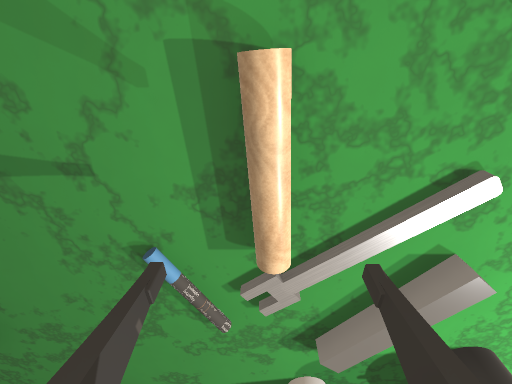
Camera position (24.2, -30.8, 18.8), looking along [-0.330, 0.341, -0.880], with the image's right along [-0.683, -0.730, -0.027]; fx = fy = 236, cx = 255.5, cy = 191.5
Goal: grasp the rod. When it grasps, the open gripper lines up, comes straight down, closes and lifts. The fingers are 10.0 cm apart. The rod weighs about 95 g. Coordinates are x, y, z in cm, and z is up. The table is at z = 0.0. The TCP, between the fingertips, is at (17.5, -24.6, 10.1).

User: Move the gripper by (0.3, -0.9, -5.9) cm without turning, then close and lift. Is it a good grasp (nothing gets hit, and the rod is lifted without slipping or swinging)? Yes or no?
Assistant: No

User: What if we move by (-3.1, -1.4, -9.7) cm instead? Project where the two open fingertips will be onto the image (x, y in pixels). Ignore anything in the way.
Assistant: (242, 197) and (355, 197)

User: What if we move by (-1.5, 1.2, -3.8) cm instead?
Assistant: (192, 247) and (337, 248)
